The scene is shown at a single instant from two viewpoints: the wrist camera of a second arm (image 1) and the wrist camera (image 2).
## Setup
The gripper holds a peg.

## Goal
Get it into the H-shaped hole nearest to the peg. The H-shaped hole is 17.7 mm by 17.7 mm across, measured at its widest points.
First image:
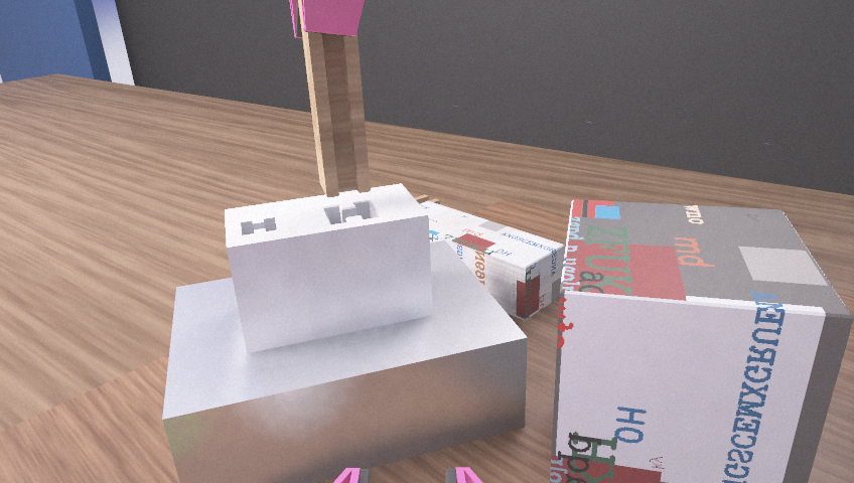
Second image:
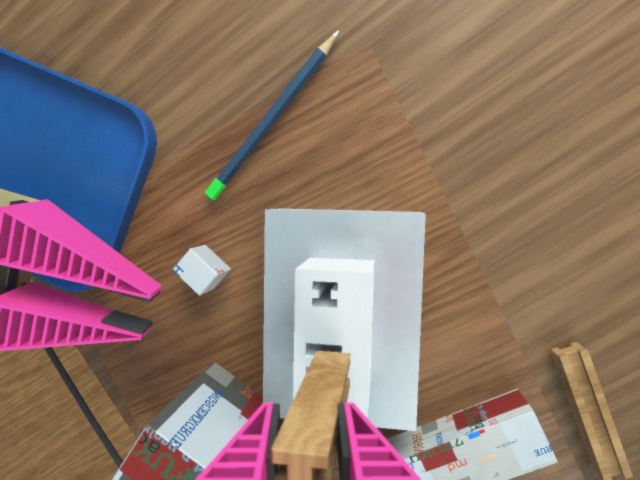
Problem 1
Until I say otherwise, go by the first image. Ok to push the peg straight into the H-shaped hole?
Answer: Not yet. Move the peg 1.4 mm right and 5.6 mm toward the camera. Then guide it straight in.

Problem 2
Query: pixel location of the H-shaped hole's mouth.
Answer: [351, 211]

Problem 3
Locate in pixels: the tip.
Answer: [344, 188]

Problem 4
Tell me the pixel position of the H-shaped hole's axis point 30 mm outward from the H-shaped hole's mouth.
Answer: [343, 133]

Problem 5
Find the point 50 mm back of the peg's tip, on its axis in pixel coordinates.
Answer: [330, 52]

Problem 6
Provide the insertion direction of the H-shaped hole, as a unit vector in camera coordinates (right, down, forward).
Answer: [0.04, 0.91, 0.41]

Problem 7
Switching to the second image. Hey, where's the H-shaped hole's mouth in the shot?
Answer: [323, 362]

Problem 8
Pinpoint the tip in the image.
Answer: [333, 368]

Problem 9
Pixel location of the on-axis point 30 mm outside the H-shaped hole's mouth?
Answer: [313, 388]

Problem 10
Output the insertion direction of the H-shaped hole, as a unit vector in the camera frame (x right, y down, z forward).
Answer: [0.15, -0.09, 0.99]

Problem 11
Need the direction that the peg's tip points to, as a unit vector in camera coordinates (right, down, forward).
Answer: [0.15, -0.09, 0.99]

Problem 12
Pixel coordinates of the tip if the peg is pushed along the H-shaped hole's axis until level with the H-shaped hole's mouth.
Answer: [334, 362]

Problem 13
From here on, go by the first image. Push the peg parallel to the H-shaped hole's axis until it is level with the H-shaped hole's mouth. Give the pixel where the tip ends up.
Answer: [346, 206]
